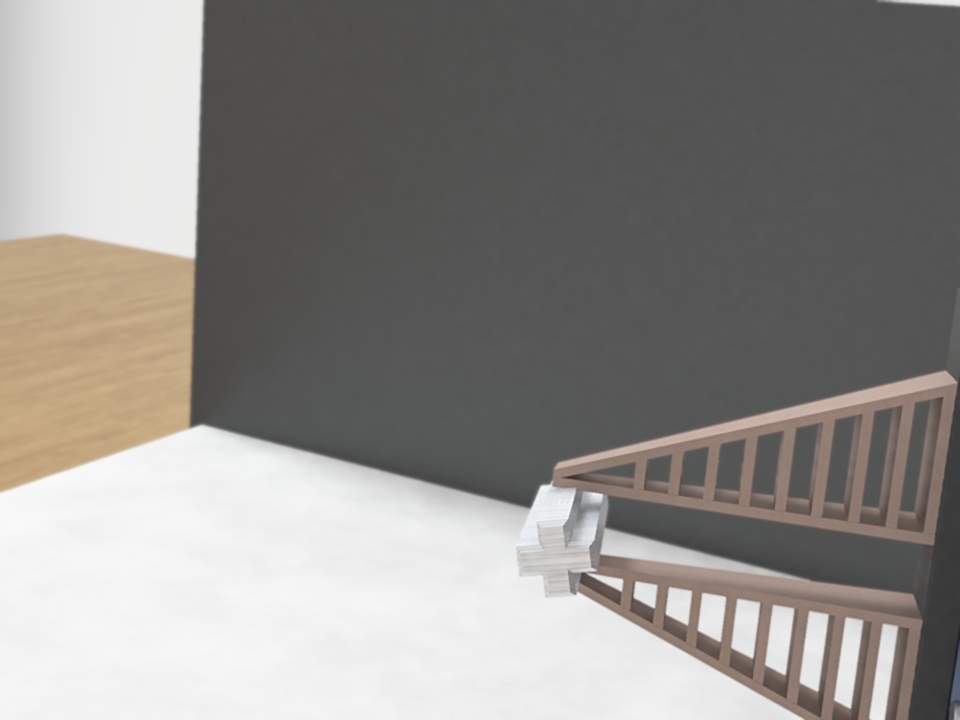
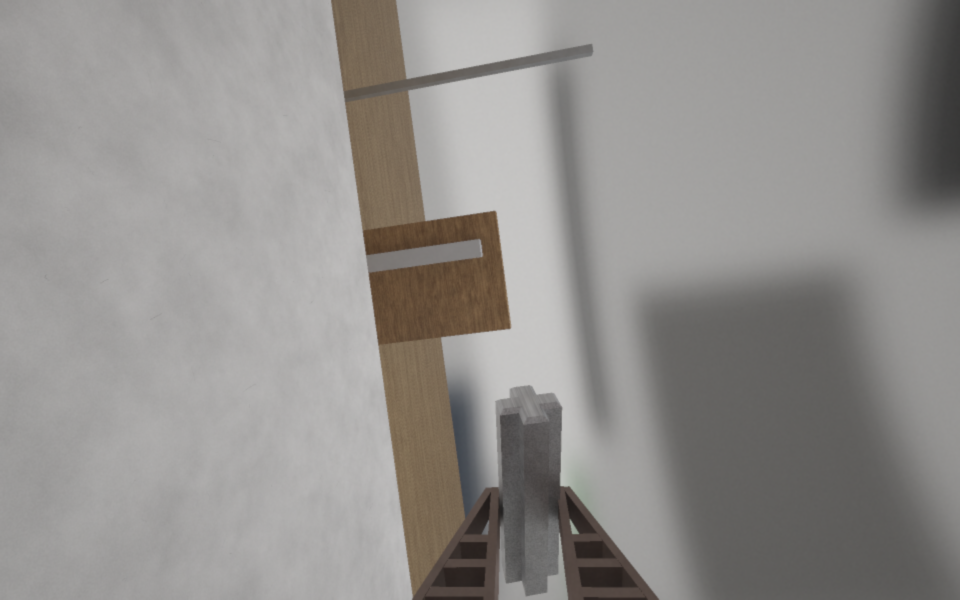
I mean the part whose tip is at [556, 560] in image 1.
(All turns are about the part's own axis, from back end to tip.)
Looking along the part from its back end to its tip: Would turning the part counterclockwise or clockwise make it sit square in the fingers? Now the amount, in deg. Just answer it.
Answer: 12 degrees counterclockwise
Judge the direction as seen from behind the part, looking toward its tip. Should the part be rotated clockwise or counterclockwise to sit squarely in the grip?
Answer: counterclockwise
